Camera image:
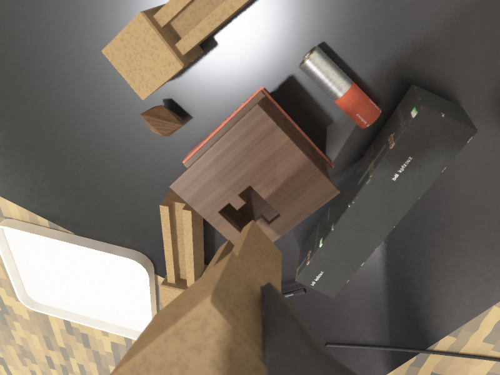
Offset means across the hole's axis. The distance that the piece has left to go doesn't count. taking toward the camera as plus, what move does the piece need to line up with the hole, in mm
+6.0 mm

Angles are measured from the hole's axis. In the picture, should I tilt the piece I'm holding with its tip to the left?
Yes

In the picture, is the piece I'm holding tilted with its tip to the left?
No

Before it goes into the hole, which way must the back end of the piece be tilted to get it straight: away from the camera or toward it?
The back end must be tilted 18° away from the camera.

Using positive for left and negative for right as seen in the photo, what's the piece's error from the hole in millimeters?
-3.7 mm

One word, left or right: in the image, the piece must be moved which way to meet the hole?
left
